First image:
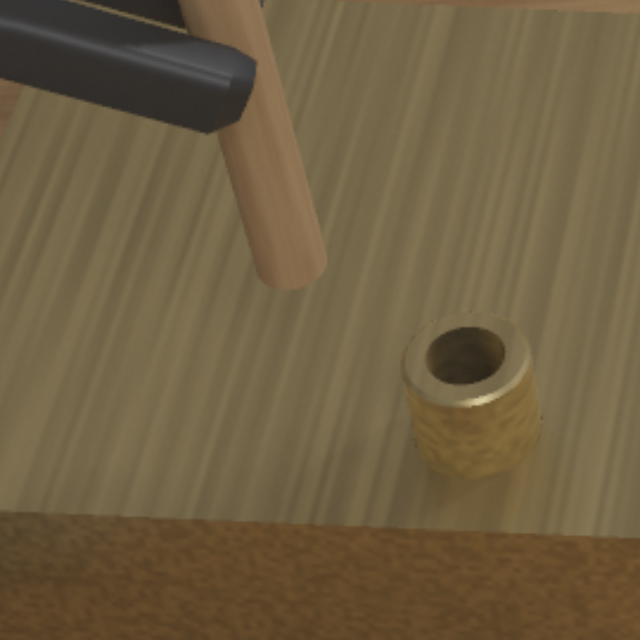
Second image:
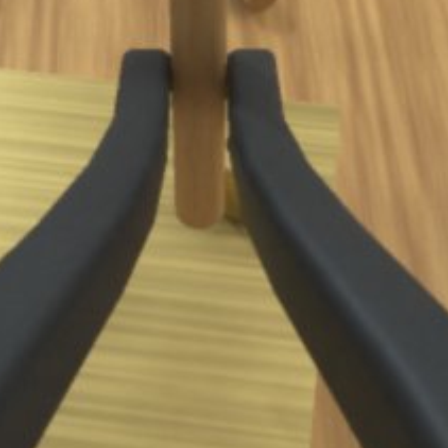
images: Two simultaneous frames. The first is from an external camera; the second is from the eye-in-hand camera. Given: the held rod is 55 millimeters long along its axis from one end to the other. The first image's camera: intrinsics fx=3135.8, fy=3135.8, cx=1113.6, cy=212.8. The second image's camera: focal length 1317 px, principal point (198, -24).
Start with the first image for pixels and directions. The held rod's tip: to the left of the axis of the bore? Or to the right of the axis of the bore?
left
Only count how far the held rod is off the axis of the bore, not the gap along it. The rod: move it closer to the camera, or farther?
Closer
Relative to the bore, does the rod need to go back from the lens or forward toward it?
Forward toward the lens, 9 mm.
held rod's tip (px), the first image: (293, 267)
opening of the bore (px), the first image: (465, 355)
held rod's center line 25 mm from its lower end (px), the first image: (232, 49)
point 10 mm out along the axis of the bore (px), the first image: (451, 274)
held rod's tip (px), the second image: (199, 209)
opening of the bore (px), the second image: (251, 143)
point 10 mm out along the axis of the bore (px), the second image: (253, 94)
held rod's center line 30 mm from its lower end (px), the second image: (198, 48)
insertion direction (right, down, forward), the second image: [0.00, 0.72, 0.70]
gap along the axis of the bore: 5 mm
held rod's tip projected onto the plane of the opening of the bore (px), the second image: (199, 233)
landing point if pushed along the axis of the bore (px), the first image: (301, 307)
